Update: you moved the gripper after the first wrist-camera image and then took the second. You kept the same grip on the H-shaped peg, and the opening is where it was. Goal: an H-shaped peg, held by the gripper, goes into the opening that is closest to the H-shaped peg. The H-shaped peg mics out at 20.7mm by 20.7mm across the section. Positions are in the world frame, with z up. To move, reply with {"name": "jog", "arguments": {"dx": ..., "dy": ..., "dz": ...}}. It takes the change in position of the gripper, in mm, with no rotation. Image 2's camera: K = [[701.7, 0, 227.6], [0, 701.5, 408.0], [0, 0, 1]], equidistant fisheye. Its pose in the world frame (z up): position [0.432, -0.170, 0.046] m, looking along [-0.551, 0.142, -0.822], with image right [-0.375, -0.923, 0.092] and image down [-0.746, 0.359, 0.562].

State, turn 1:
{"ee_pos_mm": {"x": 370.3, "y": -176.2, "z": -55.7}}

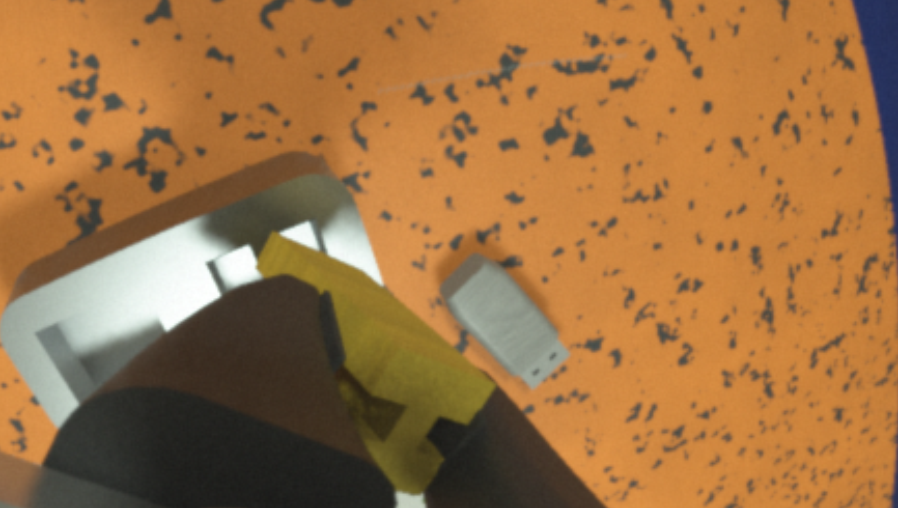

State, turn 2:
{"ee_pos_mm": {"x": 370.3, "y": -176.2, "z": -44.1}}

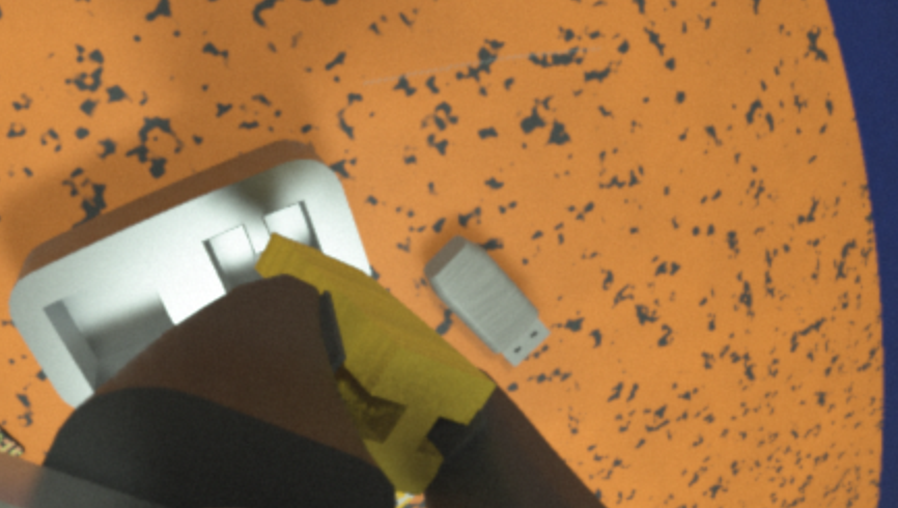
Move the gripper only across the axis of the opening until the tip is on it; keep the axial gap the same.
{"name": "jog", "arguments": {"dx": -4.0, "dy": 1.4, "dz": 0.0}}

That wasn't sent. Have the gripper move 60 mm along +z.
{"name": "jog", "arguments": {"dx": 0.0, "dy": 0.0, "dz": 60.0}}
